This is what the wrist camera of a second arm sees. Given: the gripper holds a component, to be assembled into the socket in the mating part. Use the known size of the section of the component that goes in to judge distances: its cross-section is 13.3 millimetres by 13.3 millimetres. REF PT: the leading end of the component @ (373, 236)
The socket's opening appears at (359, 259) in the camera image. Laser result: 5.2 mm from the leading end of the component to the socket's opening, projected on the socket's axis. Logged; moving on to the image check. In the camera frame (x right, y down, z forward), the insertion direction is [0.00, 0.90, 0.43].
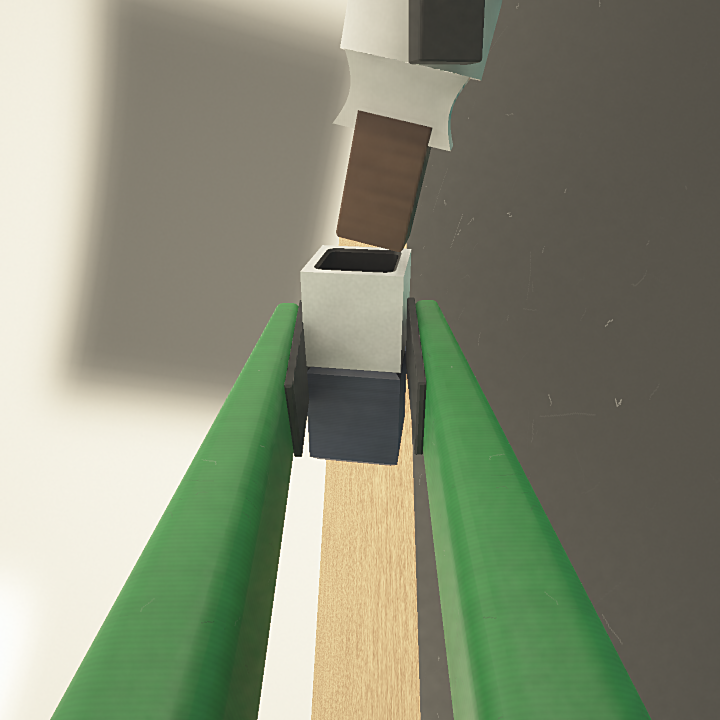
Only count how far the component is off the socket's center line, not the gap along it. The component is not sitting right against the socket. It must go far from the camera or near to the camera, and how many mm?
Far from the camera, by 2 mm.

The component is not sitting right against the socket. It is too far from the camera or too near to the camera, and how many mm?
Too near to the camera, by 2 mm.

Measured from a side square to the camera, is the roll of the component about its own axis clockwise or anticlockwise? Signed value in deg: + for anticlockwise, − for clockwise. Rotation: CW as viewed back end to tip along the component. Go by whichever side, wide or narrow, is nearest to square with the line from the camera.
-6.6

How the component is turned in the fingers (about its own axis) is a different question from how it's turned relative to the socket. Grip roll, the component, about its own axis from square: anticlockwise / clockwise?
clockwise

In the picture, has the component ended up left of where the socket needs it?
No

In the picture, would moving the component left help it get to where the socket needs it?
Yes

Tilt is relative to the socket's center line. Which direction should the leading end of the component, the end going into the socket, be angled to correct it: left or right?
right

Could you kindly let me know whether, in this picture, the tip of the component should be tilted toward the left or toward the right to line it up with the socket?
The tip should be tilted toward the right.

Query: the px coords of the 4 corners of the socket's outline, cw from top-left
(331, 248), (399, 251), (392, 272), (315, 268)

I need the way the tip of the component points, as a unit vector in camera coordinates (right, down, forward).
[-0.20, 0.87, 0.45]

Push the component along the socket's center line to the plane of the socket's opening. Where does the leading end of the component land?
(373, 262)

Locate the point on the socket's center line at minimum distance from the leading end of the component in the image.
(359, 234)
